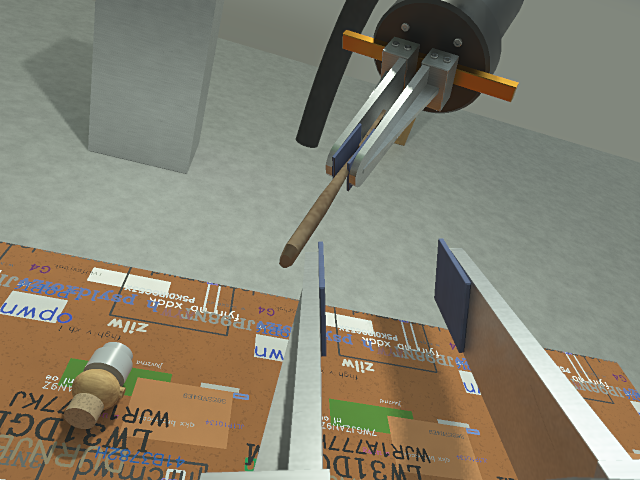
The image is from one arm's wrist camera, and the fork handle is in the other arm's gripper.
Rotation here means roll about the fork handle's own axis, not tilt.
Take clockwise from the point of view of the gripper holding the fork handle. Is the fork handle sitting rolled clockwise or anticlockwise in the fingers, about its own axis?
anticlockwise
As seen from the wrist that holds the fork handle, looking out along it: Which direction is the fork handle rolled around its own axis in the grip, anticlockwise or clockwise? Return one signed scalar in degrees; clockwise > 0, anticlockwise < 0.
-16
